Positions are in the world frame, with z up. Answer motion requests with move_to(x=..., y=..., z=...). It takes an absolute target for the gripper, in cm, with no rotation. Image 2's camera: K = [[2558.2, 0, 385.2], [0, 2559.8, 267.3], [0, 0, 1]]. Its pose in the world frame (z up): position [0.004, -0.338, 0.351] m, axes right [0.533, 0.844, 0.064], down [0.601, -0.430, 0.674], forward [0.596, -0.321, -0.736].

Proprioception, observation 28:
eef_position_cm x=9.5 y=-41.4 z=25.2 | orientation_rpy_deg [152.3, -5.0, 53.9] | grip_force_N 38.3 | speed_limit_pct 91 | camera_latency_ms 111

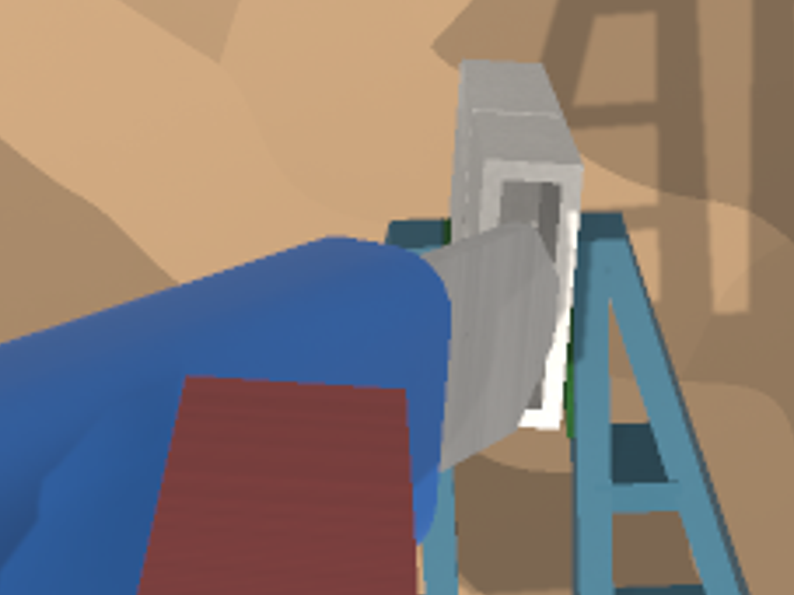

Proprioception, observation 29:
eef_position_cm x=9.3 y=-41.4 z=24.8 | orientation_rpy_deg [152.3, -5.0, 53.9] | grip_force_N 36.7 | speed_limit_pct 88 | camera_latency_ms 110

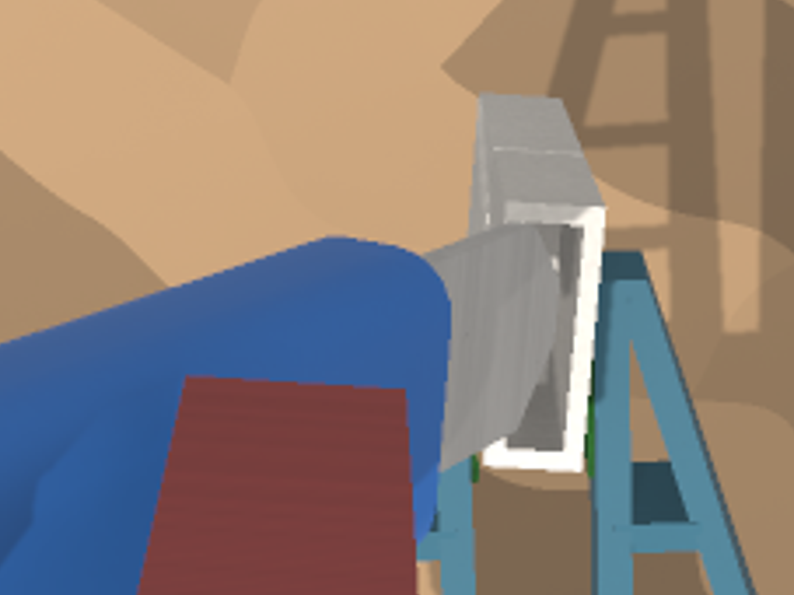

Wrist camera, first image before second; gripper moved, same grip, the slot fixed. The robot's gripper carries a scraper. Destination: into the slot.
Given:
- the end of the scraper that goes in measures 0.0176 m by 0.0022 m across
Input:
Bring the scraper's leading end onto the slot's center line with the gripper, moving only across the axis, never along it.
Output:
move_to(x=9.5, y=-41.6, z=25.0)
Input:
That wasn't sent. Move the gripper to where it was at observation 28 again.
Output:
move_to(x=9.5, y=-41.4, z=25.2)
